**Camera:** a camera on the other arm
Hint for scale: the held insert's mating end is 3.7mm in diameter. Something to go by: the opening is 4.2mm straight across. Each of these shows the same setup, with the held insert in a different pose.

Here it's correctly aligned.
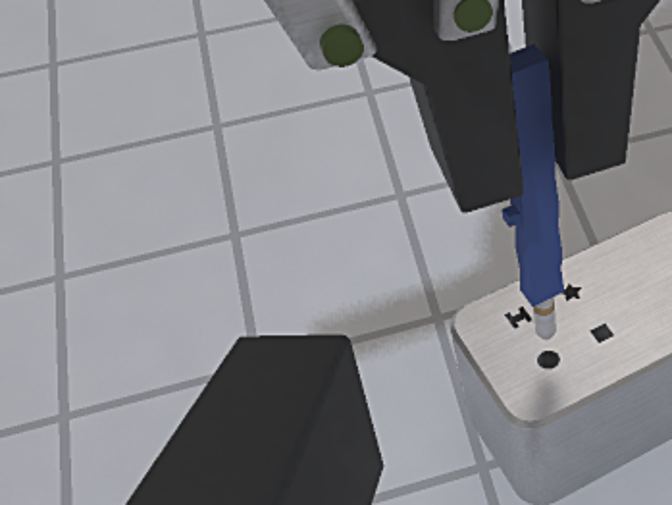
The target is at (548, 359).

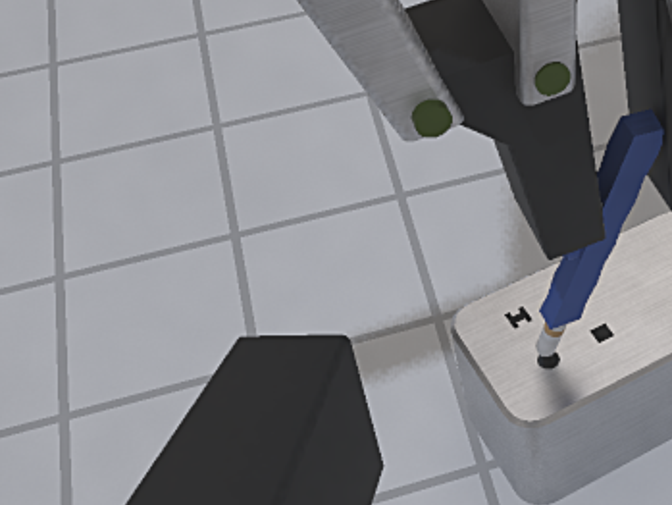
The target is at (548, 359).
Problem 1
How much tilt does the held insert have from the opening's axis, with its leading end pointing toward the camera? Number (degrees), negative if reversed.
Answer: -5

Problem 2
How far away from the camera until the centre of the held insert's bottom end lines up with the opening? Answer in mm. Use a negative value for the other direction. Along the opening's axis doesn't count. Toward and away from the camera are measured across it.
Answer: -1.4

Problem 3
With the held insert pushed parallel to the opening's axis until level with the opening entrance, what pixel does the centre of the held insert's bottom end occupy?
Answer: (543, 353)

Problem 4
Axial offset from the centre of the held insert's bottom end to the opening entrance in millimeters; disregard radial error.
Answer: 0.4 mm

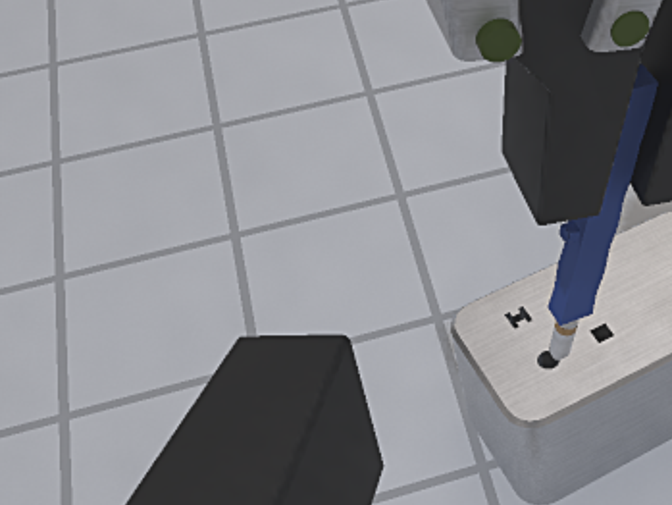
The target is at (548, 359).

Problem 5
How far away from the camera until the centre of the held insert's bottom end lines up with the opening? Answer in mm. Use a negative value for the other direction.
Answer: 6.1

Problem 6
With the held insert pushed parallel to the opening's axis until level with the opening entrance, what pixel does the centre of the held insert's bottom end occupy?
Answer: (560, 386)

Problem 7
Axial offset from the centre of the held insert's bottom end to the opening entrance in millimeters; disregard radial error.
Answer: 9.6 mm

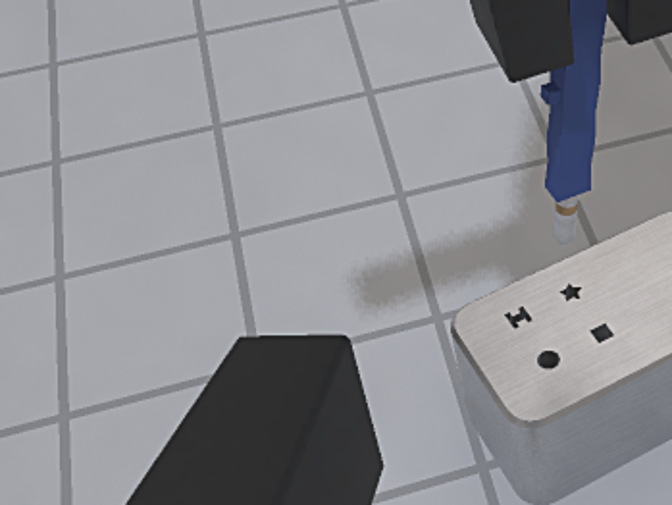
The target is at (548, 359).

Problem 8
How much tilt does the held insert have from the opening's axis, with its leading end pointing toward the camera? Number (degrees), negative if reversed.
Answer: 1

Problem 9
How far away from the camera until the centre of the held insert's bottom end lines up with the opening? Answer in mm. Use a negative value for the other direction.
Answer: -7.6

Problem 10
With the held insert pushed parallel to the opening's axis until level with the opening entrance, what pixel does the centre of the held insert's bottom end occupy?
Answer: (568, 324)

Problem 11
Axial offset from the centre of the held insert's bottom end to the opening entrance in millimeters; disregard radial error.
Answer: 23.2 mm
